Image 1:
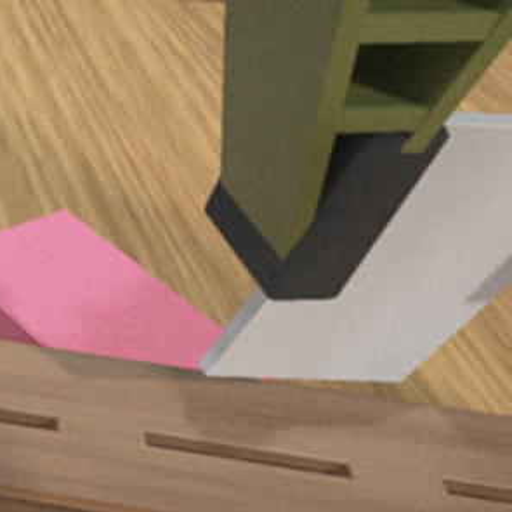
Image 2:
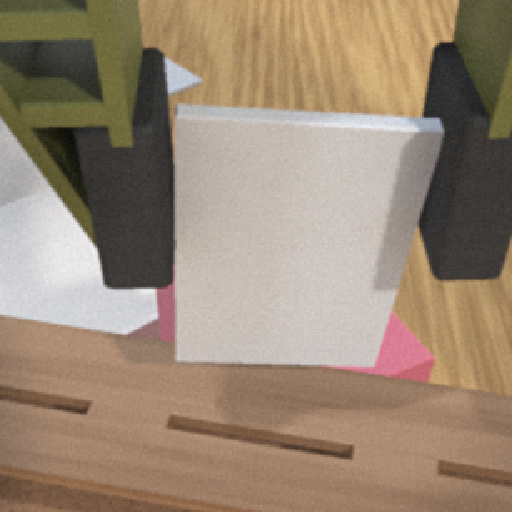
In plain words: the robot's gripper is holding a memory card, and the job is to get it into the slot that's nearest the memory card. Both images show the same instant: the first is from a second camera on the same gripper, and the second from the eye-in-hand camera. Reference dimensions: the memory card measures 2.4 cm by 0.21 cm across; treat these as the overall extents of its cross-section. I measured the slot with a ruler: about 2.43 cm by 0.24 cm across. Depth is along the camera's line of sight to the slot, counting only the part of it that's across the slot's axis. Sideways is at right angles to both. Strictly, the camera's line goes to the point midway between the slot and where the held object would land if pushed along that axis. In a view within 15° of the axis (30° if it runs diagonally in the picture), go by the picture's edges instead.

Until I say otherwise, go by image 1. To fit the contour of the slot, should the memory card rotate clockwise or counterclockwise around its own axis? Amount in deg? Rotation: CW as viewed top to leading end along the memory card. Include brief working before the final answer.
Across its leading end, its midline runs from [295, 366] to [303, 380]
Matched to the slot, that would run from [297, 366] to [301, 379]
So it's rolled about 13° counterclockwise
So: 13° clockwise
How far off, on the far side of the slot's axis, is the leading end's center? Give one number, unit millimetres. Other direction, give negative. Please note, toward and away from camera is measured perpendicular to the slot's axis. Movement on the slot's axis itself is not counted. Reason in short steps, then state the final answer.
Image 1: leading end at [299, 373], slot at [246, 453]
Image 2: leading end at [275, 358], slot at [259, 435]
Let g be the gap along the axis, d the offset away from image 1's camera, and s the offset to the right in image 1
s ≈ -1.0 mm
In image 1 it looks 10.7 mm out along the axis: 0.77 g + 0.64 d = 10.7
In image 2 it looks 1.5 mm across the axis (right is positive): 0.69 d + 0.72 s = 1.5
Solving: g = 11.2 mm, d = 3.2 mm
So: 3.2
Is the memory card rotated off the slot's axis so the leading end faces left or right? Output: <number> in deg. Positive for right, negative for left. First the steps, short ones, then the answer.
Leading end at [299, 373]
20 mm back along its center line: [429, 235]
If it were straight, that would be at [414, 229]
The difference has a component of 16.4 px right
At about 12.0 px/mm, that's 16.4 / 12.0 = 1.4 mm
Its top leans asin(1.4 / 20) = 4° that way, so its leading end points left
So: -4
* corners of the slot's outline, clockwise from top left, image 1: [144, 430], [347, 462], [353, 477], [147, 444]
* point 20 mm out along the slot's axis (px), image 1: [343, 334]
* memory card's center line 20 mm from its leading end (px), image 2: [295, 225]
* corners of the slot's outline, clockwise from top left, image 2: [170, 413], [353, 444], [351, 458], [165, 427]
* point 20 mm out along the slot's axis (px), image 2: [264, 321]
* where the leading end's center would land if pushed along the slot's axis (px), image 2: [271, 417]
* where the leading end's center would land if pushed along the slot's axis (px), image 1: [249, 434]
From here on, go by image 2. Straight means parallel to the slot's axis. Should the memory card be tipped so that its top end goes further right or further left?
left
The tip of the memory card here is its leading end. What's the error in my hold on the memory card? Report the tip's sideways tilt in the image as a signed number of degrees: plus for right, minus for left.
-3°
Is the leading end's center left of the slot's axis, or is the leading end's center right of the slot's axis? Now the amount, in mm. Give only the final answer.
1.5 mm right
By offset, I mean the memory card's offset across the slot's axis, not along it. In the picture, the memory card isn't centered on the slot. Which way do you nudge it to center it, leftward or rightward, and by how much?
Leftward, 1.5 mm
